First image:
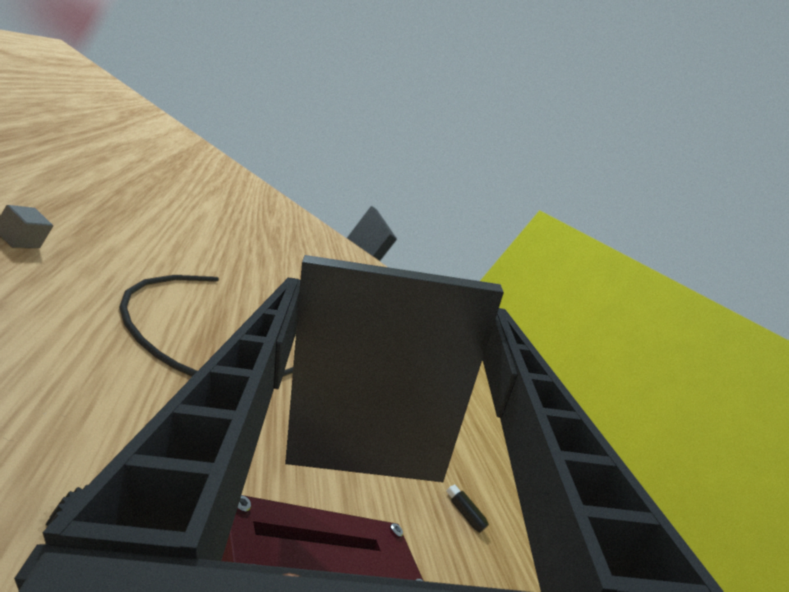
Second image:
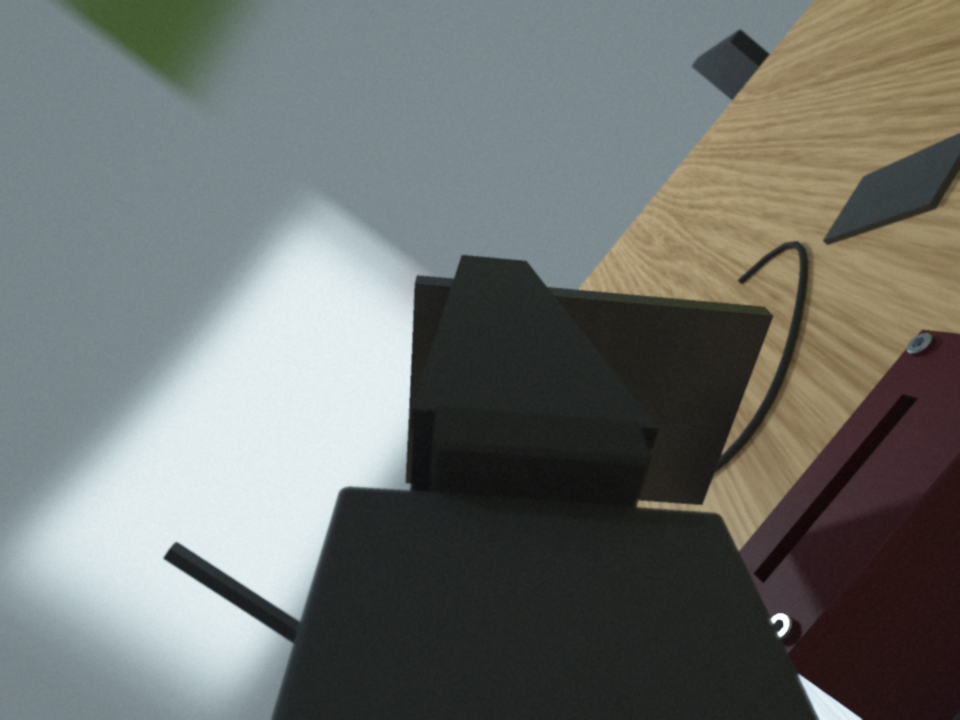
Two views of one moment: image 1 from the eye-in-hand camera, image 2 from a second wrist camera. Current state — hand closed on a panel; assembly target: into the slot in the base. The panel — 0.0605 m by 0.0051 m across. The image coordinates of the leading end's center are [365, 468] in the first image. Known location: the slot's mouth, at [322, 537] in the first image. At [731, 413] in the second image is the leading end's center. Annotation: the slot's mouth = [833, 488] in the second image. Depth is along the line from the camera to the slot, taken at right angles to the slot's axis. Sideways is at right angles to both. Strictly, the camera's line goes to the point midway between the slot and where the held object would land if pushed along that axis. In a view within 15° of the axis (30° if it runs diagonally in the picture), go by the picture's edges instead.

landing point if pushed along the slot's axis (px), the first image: [318, 522]
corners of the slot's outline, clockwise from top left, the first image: [252, 521], [376, 539], [381, 551], [255, 534]
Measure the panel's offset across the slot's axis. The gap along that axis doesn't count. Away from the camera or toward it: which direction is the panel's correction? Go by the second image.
Toward the camera.
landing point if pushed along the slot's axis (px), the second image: [818, 480]
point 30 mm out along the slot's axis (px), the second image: [745, 422]
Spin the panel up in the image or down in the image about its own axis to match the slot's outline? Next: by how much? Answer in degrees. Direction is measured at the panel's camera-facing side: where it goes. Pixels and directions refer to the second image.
up, 22 deg
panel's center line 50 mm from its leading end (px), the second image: [545, 398]
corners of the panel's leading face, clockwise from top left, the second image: [765, 306], [774, 315], [702, 505], [697, 493]
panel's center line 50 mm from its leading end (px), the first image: [385, 366]
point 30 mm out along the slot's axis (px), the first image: [369, 484]
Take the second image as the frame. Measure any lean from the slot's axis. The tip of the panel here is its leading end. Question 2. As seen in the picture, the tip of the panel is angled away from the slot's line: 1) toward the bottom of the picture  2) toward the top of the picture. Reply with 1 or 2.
2
